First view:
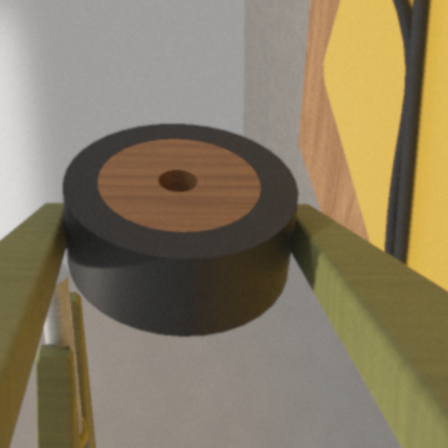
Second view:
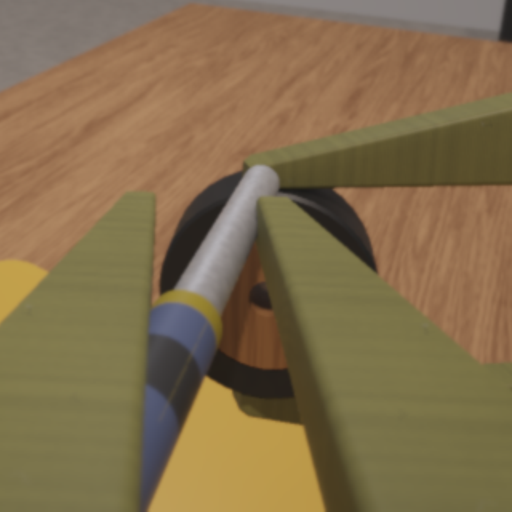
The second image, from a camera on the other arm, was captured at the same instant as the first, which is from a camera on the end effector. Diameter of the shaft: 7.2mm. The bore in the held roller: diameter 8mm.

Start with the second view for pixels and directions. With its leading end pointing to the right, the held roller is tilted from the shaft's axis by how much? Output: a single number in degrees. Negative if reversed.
+6

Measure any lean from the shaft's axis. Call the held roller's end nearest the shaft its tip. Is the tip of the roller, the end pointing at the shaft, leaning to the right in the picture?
Yes

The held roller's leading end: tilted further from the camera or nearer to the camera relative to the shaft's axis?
nearer

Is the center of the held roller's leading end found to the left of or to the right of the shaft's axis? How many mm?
right, 10.2 mm

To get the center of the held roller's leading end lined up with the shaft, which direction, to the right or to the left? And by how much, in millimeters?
left, 10.2 mm

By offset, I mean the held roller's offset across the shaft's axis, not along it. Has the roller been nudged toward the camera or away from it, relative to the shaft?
Away from it

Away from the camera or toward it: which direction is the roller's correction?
Toward the camera.

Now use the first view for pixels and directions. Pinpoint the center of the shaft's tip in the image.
[52, 272]

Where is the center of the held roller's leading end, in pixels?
[175, 255]

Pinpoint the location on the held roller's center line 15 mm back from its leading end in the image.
[177, 199]

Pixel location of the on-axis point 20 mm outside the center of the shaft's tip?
[44, 207]

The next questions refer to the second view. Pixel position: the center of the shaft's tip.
[261, 182]

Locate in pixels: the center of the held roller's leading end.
[267, 299]

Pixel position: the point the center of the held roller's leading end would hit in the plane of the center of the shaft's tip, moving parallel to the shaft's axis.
[262, 314]

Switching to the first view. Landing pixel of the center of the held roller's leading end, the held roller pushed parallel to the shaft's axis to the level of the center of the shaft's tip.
[174, 279]
